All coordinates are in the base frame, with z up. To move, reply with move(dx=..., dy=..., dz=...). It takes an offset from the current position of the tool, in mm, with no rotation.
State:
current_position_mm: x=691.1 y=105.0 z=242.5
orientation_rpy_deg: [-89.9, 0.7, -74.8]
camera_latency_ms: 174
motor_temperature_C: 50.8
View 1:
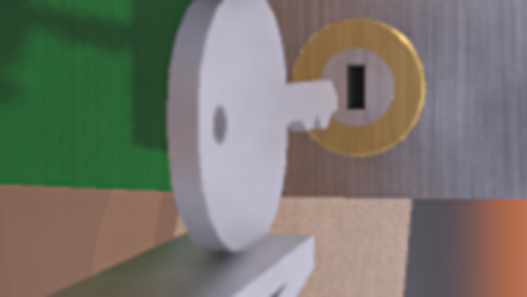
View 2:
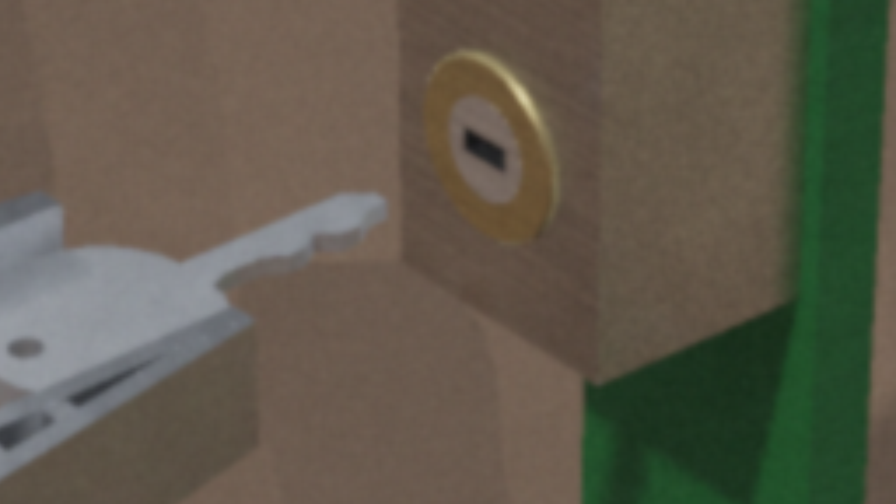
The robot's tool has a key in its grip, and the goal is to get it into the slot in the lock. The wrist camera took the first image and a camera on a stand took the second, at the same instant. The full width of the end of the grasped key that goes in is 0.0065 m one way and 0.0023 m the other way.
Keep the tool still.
move(dx=0.0, dy=0.0, dz=0.0)
